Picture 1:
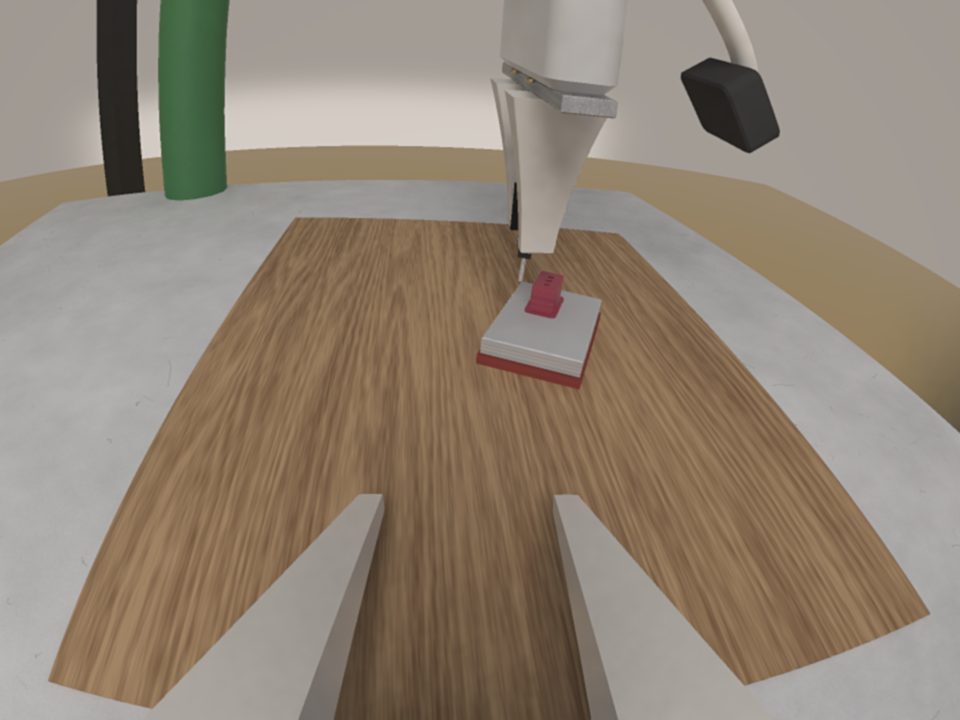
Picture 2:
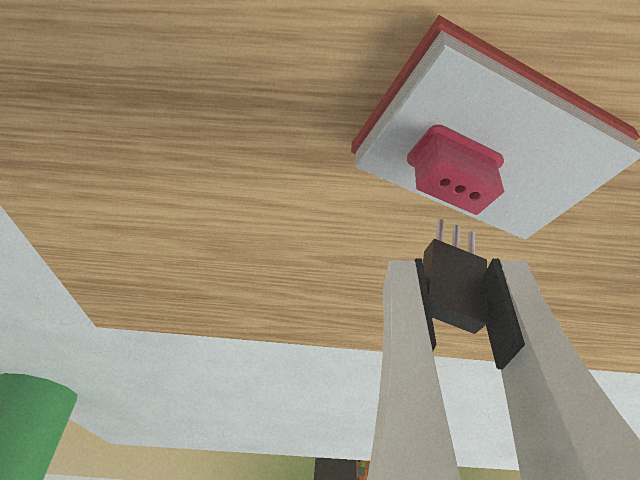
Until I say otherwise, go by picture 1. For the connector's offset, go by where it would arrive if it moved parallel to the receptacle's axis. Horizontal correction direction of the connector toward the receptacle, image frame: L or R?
R

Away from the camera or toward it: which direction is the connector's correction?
Away from the camera.

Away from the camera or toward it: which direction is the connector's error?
Toward the camera.

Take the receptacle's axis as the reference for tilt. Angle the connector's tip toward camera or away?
away

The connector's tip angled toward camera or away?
toward
